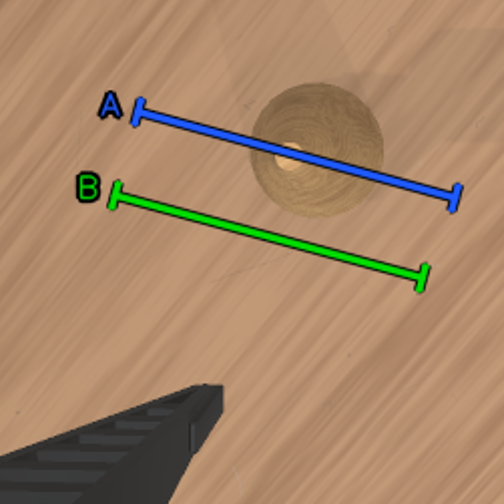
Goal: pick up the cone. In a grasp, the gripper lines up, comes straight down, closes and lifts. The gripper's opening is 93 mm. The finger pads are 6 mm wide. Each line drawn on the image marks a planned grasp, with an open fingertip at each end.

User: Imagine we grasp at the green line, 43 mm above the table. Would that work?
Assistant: No.
